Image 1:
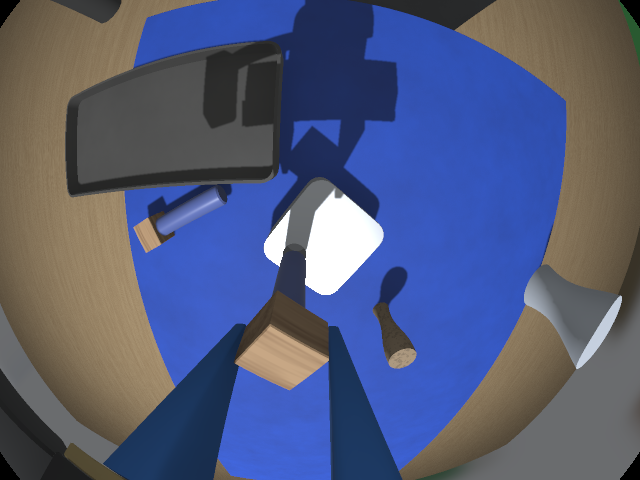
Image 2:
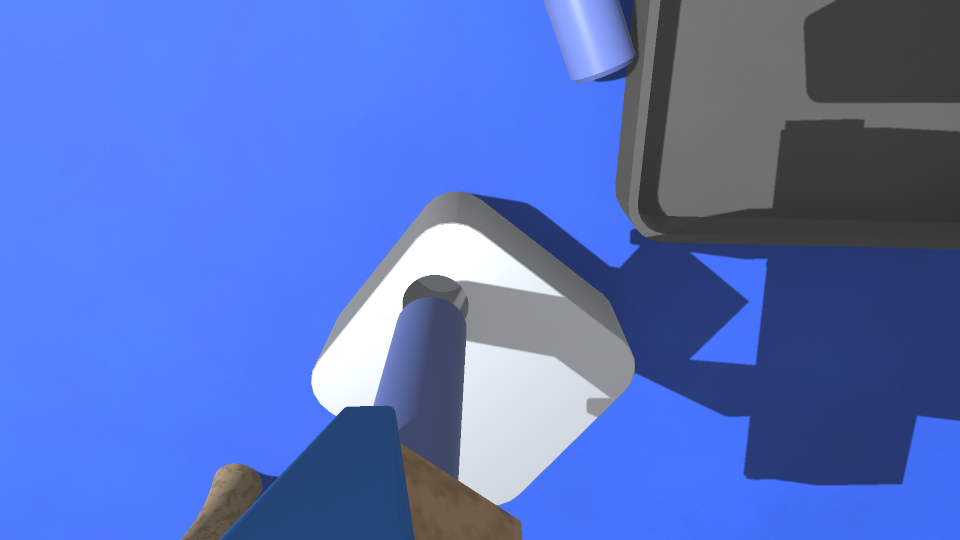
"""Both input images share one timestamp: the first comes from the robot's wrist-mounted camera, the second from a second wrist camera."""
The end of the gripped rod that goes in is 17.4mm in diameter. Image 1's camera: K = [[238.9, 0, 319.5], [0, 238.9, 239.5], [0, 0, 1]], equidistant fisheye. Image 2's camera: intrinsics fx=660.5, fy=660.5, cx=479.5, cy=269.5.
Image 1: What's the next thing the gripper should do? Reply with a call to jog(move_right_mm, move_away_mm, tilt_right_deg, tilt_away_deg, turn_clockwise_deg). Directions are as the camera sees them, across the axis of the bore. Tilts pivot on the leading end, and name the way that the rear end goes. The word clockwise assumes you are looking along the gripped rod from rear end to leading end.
jog(0.0, 0.0, 0, 0, 0)
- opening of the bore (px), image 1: [294, 254]
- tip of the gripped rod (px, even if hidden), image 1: [293, 261]
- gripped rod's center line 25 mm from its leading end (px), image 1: [291, 278]
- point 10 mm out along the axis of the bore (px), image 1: [293, 260]
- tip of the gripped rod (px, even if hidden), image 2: [431, 326]
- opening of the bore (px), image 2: [435, 305]
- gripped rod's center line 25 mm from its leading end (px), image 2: [423, 378]
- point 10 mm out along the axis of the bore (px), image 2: [432, 322]
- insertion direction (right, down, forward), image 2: [0.01, -0.36, 0.93]
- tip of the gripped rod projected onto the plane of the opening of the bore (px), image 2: [435, 305]
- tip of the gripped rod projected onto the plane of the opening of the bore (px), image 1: [294, 254]
